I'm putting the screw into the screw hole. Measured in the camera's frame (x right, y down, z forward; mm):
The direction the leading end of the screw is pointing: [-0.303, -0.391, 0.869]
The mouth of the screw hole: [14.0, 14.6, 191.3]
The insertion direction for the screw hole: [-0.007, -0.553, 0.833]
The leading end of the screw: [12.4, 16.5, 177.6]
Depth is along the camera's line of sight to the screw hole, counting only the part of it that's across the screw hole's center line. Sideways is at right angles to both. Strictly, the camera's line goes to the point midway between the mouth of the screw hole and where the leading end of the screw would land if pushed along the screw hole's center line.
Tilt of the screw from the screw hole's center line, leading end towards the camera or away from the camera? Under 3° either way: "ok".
away

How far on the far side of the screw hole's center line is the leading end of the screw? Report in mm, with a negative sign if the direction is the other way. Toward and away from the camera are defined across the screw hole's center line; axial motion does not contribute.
-6.2

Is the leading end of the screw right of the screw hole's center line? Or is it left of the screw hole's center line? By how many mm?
left, 0.9 mm

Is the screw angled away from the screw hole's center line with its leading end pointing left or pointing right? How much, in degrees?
left, 18°
